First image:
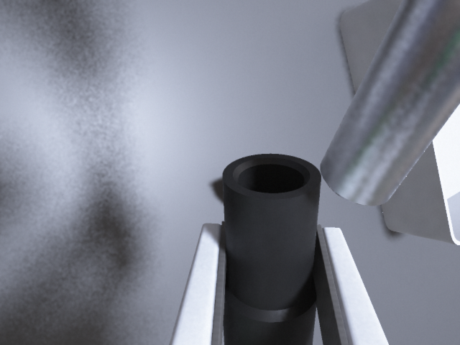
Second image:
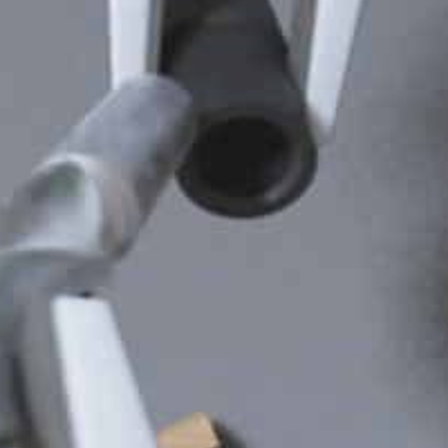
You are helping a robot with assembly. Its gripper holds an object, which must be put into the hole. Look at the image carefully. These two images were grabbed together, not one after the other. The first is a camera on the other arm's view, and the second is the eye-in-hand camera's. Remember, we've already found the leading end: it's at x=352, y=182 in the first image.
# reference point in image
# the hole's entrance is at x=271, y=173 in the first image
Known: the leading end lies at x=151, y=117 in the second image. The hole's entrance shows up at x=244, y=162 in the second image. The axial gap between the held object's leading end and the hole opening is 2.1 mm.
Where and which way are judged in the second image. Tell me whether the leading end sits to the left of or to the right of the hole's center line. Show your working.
Leading end at x=151, y=117, hole at x=244, y=162
Gap along the axis ≈ 2.1 mm
Pushed straight in, it lands at x=150, y=109
Its miss has a component of 81.2 px to the left
Scale that way ≈ 7.83 px/mm
Offset = 81.2 / 7.83 = 10.4 mm
Answer: Left
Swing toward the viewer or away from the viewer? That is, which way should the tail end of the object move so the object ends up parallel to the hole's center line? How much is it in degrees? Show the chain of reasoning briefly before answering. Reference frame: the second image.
Leading end at x=151, y=117
50 mm back along its center line: x=62, y=234
If it were straight, that would be at x=190, y=372
The difference has a component of 133.9 px toward the viewer
At about 8.67 px/mm, that's 133.9 / 8.67 = 15.4 mm
Its tail end leans asin(15.4 / 50) = 18° that way, so its leading end points away from the viewer
Answer: 18° away
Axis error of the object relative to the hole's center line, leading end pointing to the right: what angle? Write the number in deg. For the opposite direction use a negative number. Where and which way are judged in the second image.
10
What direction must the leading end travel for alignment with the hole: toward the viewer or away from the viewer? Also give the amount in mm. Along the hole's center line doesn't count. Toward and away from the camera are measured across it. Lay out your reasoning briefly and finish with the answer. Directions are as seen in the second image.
The second image: leading end at x=151, y=117, hole at x=244, y=162
The first image: leading end at x=352, y=182, hole at x=271, y=173
Let g be the gap along the axis, d the offset away from the second image's camera, and s the offset to the right in the second image
s ≈ -10.4 mm
In the second image it looks -8.5 mm out along the axis: 0.53 g + 0.85 d + 0.05 s = -8.5
In the first image it looks -1.2 mm out along the axis: 0.89 g + 0.44 d - 0.15 s = -1.2
Solving: g = 2.2 mm, d = -10.8 mm
Answer: 10.8 mm away
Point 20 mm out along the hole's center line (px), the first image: x=273, y=65
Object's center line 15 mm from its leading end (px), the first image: x=399, y=106
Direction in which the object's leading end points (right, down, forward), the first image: [-0.20, 0.72, 0.66]
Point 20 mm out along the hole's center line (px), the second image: x=269, y=249
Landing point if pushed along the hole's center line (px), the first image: x=350, y=194
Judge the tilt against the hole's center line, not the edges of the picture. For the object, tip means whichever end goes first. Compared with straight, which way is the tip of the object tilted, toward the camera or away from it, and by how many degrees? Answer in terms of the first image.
Away from the camera, 12°
